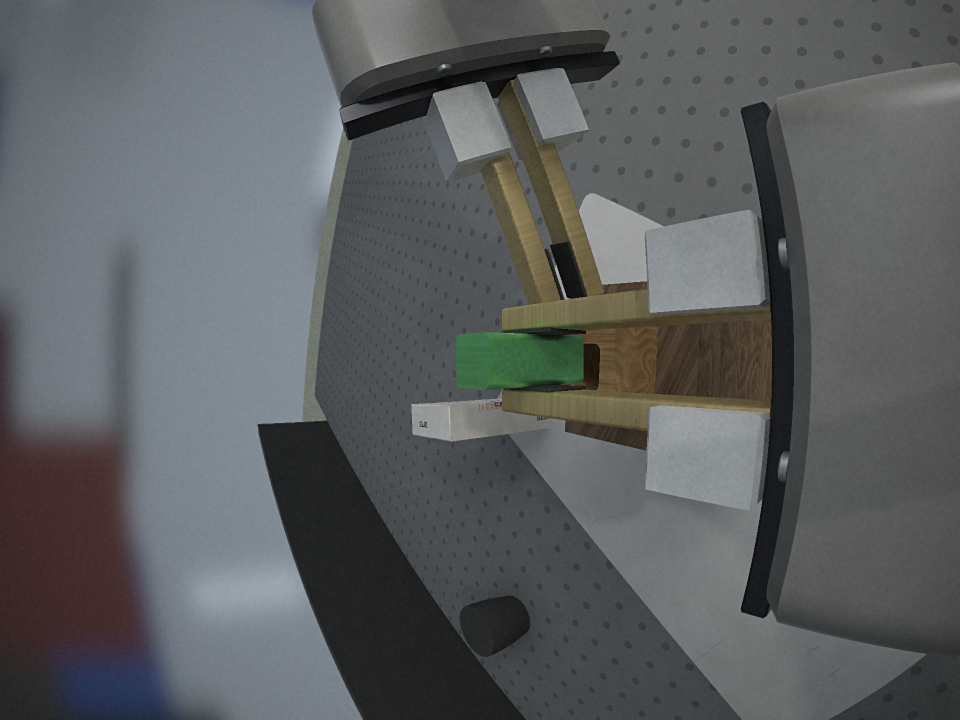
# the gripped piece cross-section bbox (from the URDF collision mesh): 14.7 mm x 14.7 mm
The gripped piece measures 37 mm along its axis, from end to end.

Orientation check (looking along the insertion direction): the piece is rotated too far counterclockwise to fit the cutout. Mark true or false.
True

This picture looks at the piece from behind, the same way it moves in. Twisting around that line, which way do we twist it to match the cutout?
Clockwise.

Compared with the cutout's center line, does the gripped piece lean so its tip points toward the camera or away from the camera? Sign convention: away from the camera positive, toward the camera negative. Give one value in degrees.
+1

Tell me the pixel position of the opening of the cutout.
(581, 366)

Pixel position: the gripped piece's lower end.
(566, 359)

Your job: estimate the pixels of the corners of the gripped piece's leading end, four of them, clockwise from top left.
(549, 337), (583, 335), (583, 383), (549, 381)

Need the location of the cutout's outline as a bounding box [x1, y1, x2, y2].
[563, 342, 600, 392]

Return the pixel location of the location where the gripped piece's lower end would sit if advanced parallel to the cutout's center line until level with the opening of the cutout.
(582, 359)

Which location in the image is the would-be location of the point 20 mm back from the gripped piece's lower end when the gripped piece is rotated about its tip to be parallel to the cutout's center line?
(518, 359)

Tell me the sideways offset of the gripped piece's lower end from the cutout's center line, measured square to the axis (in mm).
2.4
